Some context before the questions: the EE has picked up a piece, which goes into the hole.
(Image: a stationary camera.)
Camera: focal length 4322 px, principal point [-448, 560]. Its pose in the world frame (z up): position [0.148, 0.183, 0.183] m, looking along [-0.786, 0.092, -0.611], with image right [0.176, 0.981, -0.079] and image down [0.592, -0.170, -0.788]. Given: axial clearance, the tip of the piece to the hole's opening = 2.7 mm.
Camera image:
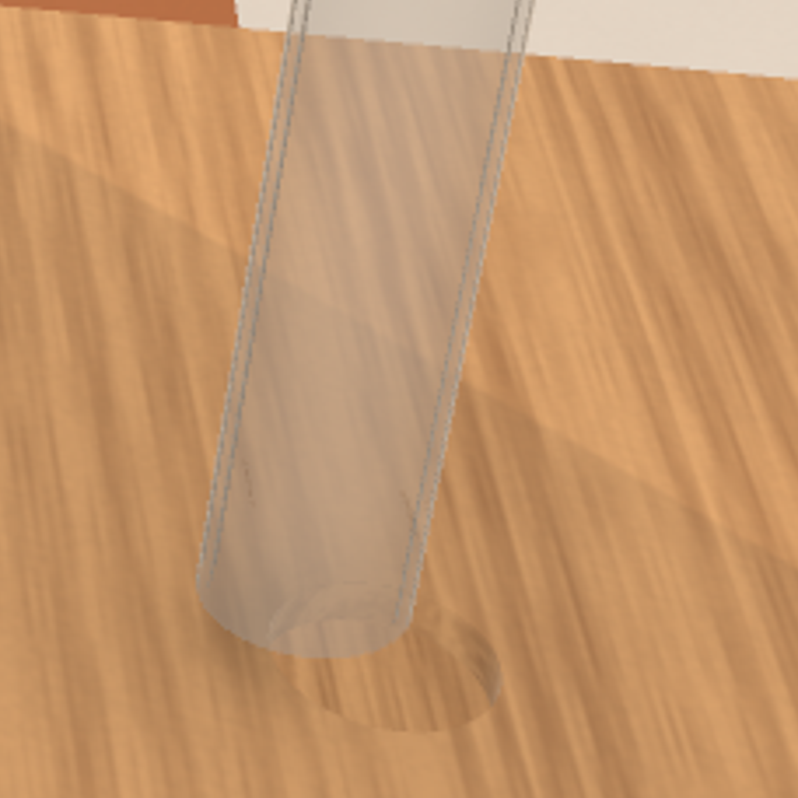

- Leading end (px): [303, 594]
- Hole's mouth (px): [385, 656]
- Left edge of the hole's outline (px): [270, 624]
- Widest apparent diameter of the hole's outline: 239 px
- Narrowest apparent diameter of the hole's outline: 139 px
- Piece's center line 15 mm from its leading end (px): [350, 340]
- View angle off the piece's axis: 56°
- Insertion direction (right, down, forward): [-0.11, 0.79, 0.61]
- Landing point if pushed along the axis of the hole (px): [292, 637]

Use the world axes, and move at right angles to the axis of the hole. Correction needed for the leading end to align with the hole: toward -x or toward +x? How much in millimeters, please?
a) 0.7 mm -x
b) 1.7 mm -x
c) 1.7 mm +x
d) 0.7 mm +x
c

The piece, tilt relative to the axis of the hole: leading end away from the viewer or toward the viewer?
Toward

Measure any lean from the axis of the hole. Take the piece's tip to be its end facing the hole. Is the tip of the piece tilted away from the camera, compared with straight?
No

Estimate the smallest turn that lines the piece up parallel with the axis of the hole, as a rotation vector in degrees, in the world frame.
[-3, 3, -1]

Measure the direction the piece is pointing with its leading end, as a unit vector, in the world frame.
[0.03, -0.14, -0.99]

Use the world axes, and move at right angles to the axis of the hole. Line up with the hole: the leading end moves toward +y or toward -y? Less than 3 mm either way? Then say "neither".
+y

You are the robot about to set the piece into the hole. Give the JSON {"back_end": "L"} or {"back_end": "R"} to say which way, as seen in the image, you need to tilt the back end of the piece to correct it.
{"back_end": "R"}

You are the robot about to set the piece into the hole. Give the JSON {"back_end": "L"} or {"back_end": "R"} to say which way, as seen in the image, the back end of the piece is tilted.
{"back_end": "L"}
